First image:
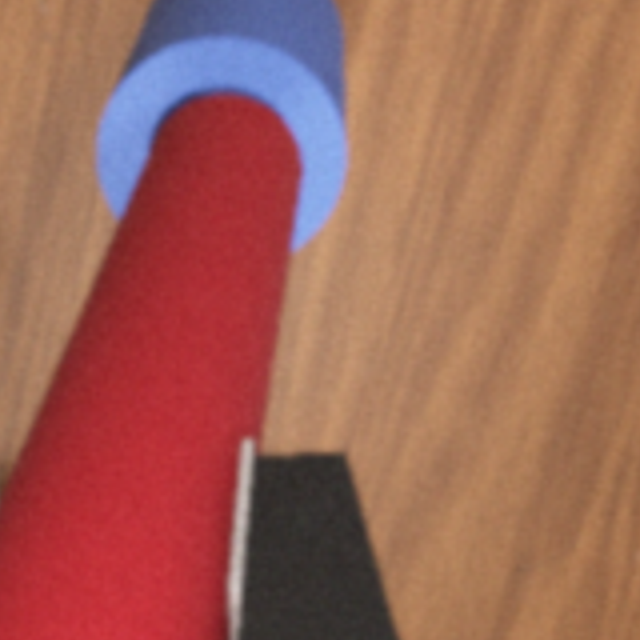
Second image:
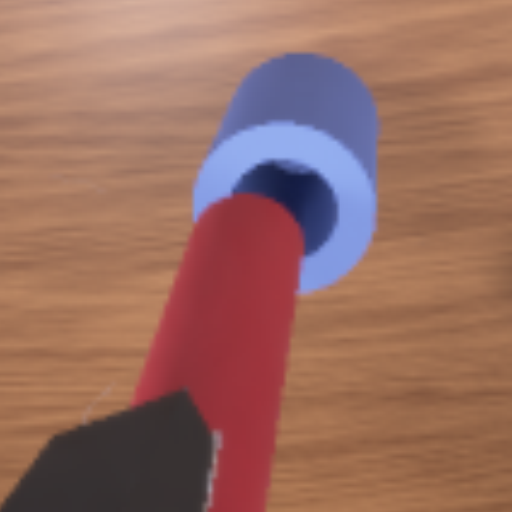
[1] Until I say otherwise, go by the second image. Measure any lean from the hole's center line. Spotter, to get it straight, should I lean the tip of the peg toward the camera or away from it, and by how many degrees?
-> Away from the camera, 2°
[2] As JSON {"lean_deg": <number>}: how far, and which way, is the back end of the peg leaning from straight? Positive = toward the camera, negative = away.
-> {"lean_deg": -2}
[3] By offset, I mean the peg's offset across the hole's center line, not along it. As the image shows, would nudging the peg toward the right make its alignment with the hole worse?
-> No
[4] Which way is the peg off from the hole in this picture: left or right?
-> left
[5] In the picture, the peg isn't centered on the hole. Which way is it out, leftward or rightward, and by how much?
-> Leftward, 3.9 mm
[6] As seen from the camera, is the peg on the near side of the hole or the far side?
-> far
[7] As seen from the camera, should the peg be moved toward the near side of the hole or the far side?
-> near
